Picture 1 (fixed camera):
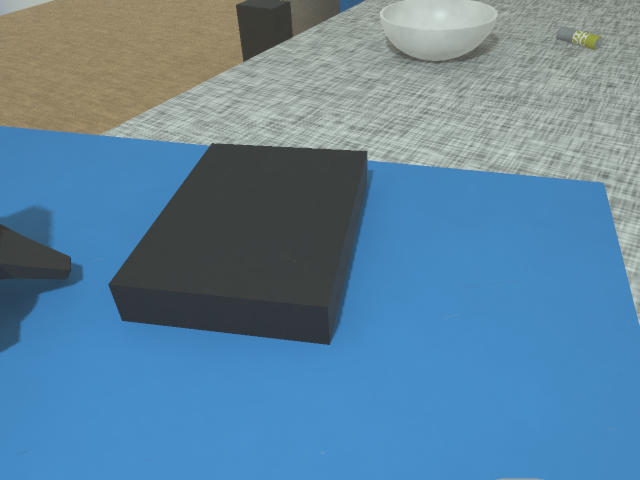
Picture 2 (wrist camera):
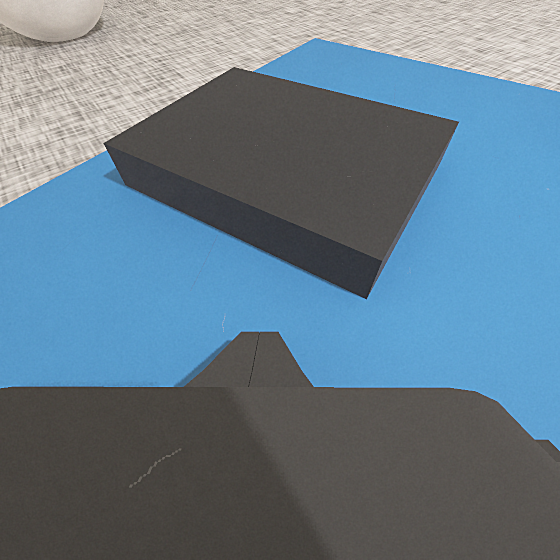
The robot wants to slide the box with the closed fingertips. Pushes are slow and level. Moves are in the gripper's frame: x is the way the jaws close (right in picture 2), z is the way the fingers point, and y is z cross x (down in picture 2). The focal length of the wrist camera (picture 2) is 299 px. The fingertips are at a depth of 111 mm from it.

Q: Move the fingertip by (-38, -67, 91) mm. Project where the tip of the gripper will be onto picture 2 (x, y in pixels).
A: (204, 162)

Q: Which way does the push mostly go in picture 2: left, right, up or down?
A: up

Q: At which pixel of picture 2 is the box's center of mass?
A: (284, 155)

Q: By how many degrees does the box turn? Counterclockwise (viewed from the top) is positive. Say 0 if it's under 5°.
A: -23

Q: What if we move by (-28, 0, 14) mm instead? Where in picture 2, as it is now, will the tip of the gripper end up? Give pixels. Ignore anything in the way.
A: (197, 322)

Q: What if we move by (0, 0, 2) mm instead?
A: (260, 336)
